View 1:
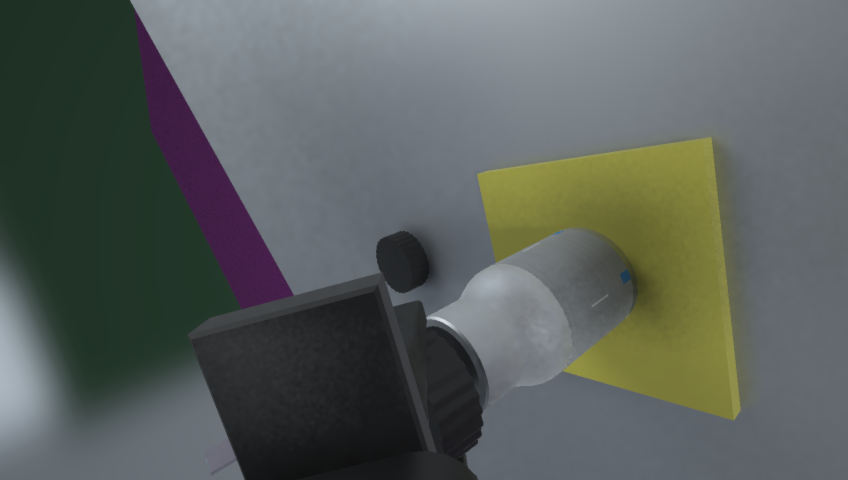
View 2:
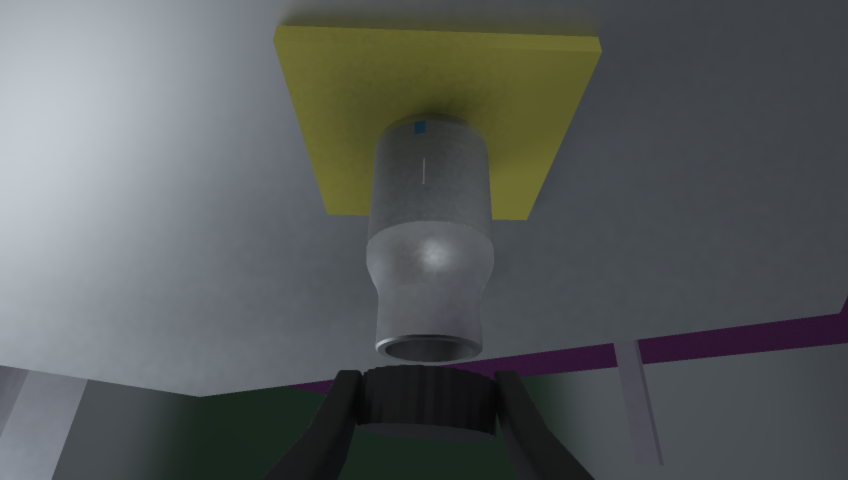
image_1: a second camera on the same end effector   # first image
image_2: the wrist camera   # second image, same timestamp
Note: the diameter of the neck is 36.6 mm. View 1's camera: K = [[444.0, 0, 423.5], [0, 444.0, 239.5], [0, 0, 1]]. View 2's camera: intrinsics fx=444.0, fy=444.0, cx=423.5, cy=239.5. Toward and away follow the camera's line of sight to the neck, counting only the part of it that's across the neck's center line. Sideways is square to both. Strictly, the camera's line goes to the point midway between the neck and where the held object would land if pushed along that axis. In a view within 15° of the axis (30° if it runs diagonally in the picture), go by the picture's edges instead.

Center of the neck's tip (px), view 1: [447, 366]
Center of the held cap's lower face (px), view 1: [434, 386]
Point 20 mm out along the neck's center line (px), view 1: [401, 396]
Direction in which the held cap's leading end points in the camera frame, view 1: [0.76, -0.26, 0.60]
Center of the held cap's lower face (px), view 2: [429, 381]
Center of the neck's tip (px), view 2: [428, 351]
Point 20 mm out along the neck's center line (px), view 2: [428, 414]
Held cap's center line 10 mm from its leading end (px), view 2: [426, 414]
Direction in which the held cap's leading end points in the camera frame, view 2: [0.07, -0.87, 0.49]
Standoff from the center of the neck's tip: 10.8 mm
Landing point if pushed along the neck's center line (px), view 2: [429, 347]
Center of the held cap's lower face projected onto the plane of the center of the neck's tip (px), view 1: [458, 370]
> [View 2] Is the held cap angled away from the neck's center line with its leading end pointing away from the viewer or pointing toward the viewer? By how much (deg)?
0.9 degrees away
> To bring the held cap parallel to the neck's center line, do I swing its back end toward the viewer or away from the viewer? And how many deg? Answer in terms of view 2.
0.9 degrees away
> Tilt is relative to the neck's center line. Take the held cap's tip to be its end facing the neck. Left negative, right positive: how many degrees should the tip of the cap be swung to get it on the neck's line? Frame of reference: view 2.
-2.9°
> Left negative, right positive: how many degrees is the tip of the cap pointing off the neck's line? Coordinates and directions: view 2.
2.9°
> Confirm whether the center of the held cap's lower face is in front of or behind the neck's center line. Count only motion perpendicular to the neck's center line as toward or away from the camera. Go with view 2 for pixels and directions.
In front
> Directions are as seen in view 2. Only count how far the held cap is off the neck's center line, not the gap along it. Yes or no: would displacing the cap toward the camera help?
No
